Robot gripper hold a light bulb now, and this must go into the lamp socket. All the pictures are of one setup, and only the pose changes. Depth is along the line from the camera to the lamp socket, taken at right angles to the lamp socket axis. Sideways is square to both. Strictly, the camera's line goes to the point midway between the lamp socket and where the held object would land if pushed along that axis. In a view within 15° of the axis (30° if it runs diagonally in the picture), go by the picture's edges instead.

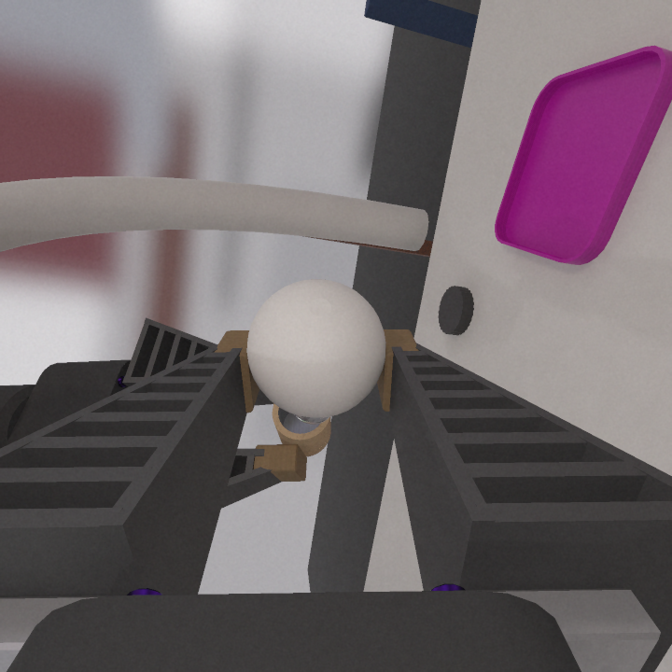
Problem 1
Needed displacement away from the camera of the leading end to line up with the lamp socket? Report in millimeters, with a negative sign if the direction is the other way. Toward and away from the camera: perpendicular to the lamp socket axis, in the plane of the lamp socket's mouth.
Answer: 1.0

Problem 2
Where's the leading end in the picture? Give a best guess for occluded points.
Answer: (313, 403)

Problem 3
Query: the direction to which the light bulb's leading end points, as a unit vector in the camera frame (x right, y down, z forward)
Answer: [-0.08, 0.54, 0.84]

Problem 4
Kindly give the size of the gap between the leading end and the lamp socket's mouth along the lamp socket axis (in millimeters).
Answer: 8.2

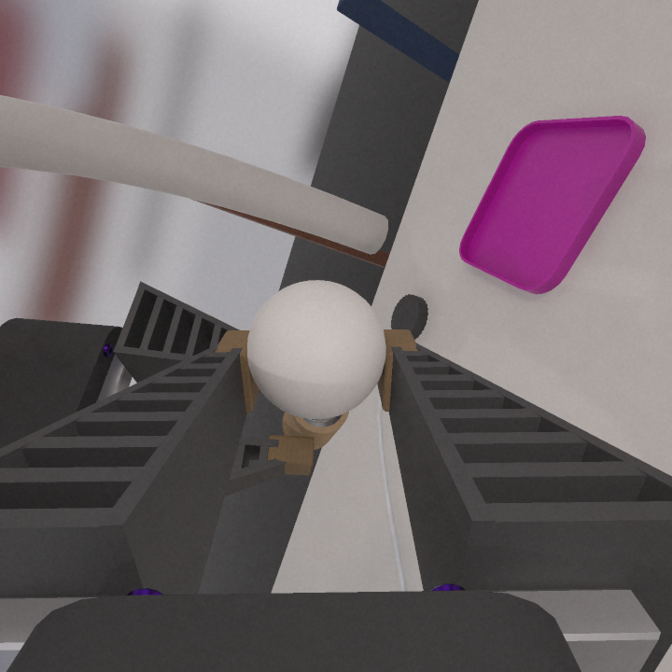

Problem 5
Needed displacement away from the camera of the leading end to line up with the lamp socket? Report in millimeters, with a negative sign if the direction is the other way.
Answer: 0.2

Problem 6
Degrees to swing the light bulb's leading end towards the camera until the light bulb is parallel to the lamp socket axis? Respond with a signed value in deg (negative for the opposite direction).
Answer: 6.9

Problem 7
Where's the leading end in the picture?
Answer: (321, 401)

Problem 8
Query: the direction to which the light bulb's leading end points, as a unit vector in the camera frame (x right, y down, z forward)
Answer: [-0.01, 0.52, 0.85]

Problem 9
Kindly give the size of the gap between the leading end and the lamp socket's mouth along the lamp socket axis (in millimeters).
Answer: 2.0

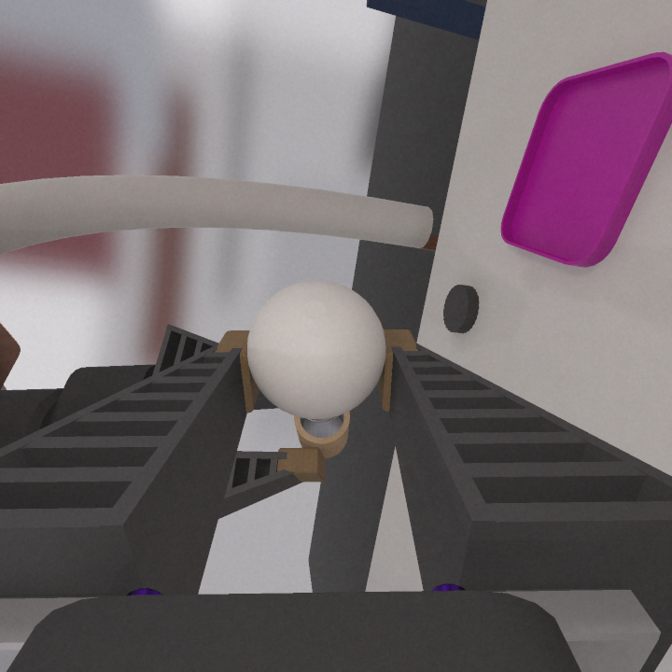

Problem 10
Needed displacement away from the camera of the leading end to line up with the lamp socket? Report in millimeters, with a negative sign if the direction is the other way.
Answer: 0.0

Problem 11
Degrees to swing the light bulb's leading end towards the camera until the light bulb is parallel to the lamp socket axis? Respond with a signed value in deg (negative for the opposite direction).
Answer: 0.0

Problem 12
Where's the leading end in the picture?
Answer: (321, 401)

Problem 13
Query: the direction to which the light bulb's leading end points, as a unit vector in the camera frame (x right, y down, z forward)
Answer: [-0.01, 0.52, 0.85]

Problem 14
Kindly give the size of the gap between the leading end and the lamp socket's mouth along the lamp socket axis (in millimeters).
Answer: 15.2

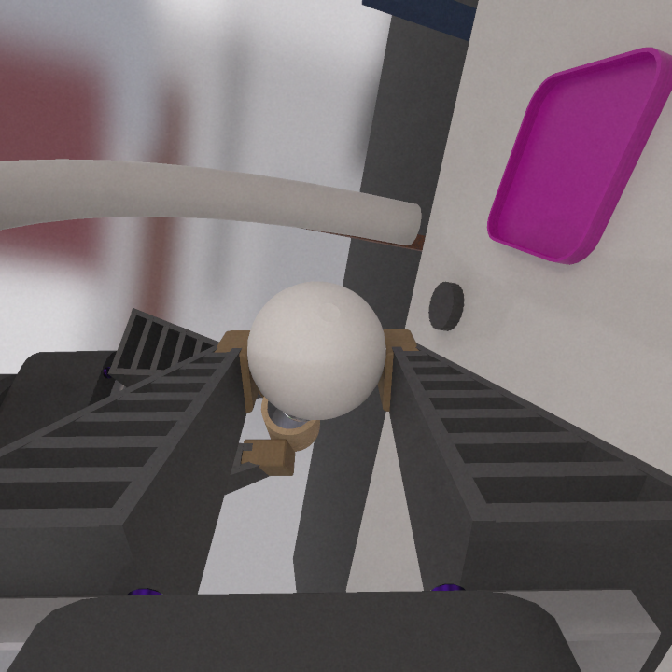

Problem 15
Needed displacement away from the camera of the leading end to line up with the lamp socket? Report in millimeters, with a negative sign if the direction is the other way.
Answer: 1.2

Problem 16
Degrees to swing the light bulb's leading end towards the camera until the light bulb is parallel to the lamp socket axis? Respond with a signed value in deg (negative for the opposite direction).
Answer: 1.9

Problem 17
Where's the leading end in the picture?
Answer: (301, 400)

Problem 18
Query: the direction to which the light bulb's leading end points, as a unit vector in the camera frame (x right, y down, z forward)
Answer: [-0.19, 0.51, 0.84]

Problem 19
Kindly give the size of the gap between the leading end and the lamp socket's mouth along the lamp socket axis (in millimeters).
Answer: 6.5

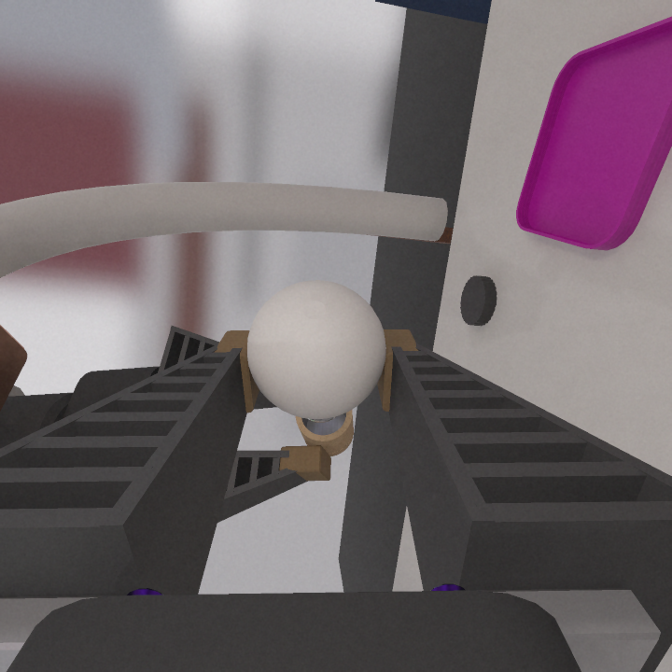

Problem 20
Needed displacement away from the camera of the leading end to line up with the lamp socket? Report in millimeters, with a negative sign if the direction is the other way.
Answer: -0.2

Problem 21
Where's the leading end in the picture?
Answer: (321, 401)

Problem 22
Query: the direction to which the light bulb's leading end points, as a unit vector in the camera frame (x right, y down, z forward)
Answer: [-0.01, 0.52, 0.85]

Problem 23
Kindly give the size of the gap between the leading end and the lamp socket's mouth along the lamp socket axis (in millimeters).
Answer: 11.2

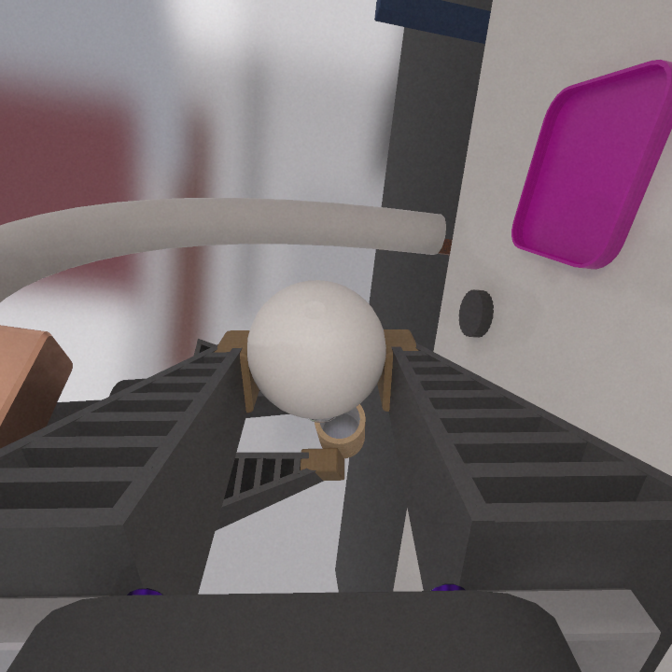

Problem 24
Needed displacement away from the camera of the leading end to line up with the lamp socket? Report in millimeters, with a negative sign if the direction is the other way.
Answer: 3.3

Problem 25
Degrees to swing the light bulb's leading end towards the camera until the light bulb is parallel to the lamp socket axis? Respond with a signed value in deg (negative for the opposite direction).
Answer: 1.8

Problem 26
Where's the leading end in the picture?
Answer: (321, 401)

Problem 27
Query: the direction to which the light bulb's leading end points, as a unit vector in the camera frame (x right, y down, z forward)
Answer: [-0.01, 0.52, 0.85]

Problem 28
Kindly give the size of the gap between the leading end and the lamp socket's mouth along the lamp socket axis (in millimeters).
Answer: 29.4

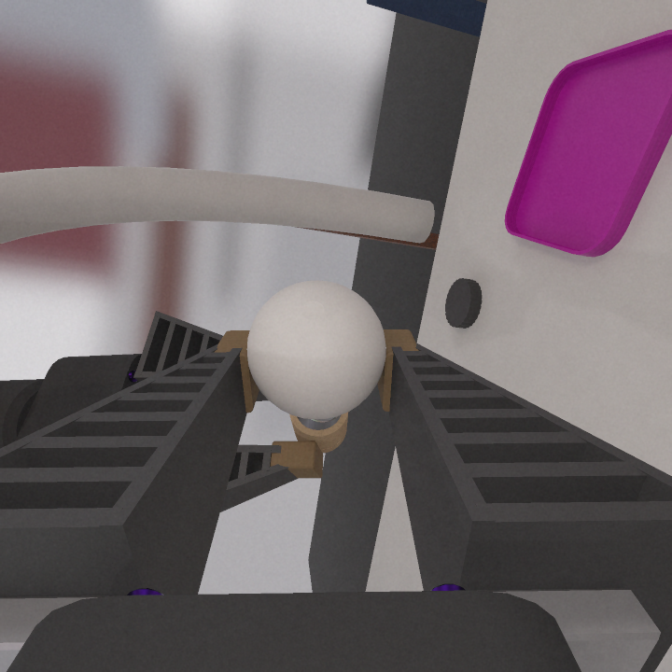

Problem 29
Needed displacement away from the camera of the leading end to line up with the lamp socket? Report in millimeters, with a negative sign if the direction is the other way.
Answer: -0.6

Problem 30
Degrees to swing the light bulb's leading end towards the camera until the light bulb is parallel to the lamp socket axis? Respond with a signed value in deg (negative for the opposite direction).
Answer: 0.1

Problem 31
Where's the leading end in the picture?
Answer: (322, 401)

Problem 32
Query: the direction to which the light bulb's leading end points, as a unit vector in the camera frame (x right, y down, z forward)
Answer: [0.01, 0.52, 0.85]

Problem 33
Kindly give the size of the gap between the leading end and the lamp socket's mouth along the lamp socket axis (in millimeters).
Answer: 3.3

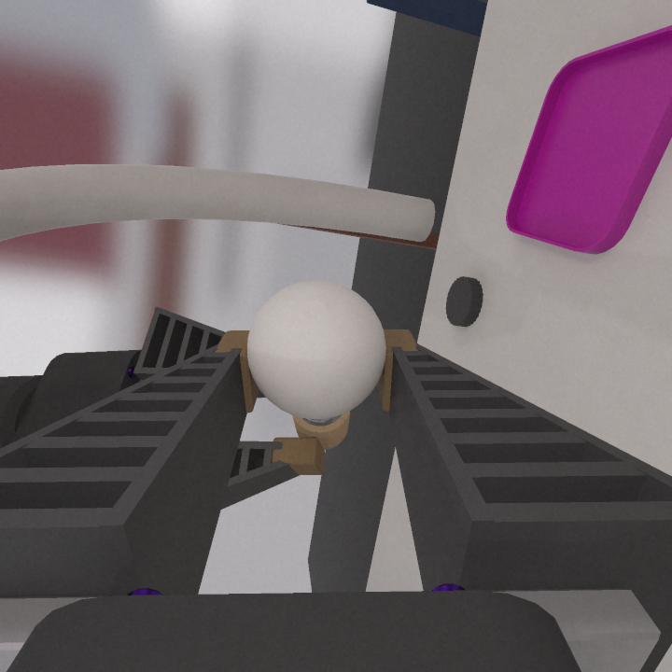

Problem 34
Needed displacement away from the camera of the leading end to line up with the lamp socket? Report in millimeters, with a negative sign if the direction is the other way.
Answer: 0.1

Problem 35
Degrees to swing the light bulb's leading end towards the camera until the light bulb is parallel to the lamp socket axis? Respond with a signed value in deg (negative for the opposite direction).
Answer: 0.0

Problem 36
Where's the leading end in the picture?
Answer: (320, 401)

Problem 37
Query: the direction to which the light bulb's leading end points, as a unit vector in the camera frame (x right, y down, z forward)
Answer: [-0.01, 0.52, 0.85]

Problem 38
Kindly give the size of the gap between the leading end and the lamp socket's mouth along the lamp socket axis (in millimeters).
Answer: 1.1
